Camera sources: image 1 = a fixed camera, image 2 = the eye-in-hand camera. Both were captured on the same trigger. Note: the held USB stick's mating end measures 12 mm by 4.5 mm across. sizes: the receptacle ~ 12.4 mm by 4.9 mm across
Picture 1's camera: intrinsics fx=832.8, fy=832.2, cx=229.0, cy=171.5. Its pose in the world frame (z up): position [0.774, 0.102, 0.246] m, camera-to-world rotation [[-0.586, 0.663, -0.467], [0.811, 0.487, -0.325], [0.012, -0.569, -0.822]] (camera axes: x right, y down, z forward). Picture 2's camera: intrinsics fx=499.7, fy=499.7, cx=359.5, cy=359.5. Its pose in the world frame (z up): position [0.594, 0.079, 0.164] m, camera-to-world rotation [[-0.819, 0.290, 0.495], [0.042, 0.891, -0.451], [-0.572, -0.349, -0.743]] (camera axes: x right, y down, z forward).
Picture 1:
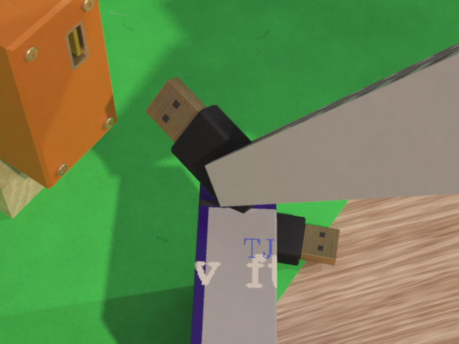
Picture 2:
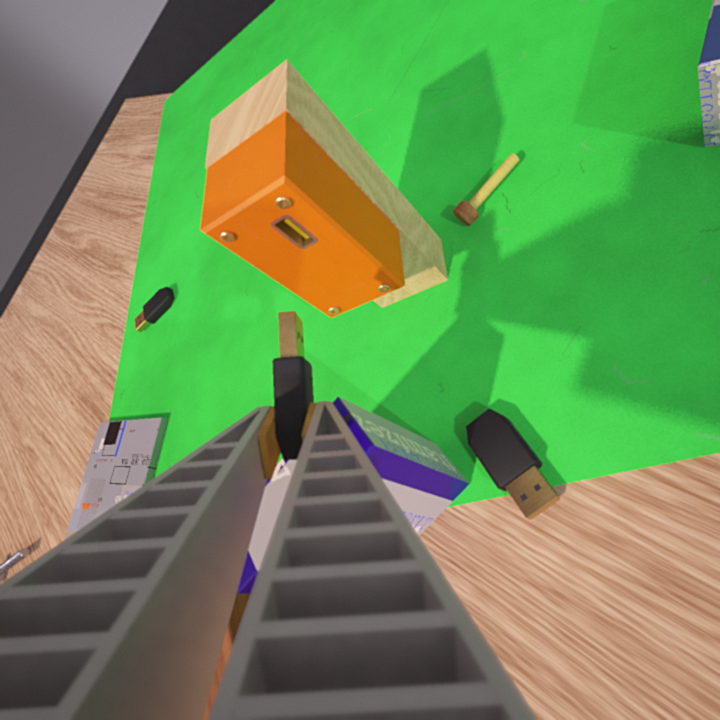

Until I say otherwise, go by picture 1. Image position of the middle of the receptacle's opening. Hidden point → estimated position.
(77, 45)

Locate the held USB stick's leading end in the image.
(160, 93)

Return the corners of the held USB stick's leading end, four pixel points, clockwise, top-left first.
(167, 79), (177, 76), (154, 107), (144, 111)

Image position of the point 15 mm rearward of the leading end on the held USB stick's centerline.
(200, 135)

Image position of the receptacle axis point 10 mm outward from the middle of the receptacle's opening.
(105, 62)

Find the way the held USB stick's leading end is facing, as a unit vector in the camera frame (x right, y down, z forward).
[-0.68, -0.72, 0.16]

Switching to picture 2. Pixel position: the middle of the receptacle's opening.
(294, 232)

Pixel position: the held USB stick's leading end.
(290, 316)

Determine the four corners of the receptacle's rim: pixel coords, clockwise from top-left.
(273, 224), (286, 216), (315, 240), (302, 247)

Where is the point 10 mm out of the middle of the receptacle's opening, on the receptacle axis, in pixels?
(294, 259)

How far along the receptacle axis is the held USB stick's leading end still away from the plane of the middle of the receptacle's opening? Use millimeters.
29.0 mm

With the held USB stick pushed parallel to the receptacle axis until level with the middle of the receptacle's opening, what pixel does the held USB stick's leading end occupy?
(291, 232)

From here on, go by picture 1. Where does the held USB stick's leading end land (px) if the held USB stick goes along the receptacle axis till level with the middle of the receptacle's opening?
(75, 45)

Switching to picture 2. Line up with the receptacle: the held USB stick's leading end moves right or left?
right

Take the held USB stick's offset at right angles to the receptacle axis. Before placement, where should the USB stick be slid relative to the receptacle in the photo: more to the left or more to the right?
It should be slid more to the right.

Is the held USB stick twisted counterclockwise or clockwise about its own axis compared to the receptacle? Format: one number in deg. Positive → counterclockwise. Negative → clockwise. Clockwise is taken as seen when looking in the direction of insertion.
-31

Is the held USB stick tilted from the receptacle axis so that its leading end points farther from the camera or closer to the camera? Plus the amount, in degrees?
18° closer

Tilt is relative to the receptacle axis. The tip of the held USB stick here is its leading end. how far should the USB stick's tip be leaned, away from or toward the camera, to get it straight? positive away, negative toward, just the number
+18°

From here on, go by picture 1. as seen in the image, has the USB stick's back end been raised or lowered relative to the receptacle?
it's been lowered.

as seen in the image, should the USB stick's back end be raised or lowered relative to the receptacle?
it should be raised.
